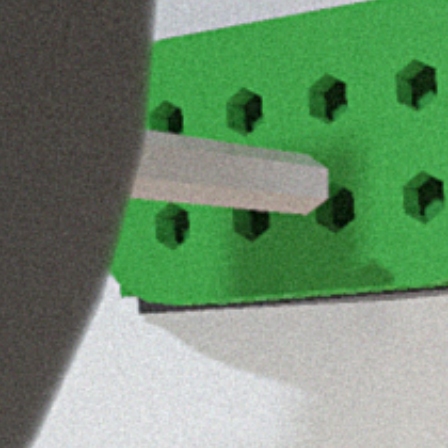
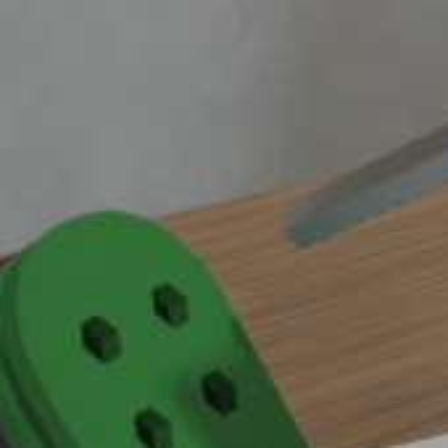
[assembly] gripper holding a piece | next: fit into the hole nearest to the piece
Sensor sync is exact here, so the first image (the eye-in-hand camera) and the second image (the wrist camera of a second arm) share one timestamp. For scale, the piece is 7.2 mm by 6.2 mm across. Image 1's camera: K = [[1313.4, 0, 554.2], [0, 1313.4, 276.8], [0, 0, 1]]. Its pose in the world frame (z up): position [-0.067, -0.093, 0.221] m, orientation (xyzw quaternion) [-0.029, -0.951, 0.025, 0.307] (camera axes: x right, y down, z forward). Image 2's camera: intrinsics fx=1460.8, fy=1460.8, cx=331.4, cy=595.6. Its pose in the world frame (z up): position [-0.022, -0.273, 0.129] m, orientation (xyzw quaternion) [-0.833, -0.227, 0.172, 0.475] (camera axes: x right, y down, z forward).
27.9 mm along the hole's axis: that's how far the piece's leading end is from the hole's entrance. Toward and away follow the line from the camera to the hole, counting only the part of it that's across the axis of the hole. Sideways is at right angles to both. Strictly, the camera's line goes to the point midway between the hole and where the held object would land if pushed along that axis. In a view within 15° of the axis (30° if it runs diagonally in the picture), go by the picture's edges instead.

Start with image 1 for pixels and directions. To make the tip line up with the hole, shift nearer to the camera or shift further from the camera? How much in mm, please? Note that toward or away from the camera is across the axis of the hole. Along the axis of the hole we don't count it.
0.0 mm
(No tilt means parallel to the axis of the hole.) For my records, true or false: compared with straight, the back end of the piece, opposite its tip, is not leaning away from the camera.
False
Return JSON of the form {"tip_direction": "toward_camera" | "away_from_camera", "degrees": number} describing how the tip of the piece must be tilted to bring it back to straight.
{"tip_direction": "away_from_camera", "degrees": 5.7}
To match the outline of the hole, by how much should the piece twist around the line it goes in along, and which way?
Anticlockwise, 4.3°.
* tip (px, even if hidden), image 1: (309, 184)
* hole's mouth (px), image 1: (423, 197)
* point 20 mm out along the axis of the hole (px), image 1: (345, 188)
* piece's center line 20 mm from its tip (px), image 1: (188, 169)
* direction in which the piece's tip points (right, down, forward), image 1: [0.49, 0.02, 0.87]
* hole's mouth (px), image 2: (170, 305)
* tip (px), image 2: (296, 226)
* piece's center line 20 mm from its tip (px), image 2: (406, 173)
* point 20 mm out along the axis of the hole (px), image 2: (258, 249)
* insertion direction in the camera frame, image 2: [-0.69, 0.25, 0.68]
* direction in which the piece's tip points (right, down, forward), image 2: [-0.71, 0.16, 0.68]
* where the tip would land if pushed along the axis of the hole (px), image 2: (170, 305)
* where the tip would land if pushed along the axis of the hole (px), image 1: (423, 197)
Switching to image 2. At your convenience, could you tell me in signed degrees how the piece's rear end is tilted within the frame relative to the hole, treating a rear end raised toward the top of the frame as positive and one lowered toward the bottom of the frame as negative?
-5.4°
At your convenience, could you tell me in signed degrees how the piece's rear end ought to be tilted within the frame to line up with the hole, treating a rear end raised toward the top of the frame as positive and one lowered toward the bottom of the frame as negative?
+5.4°
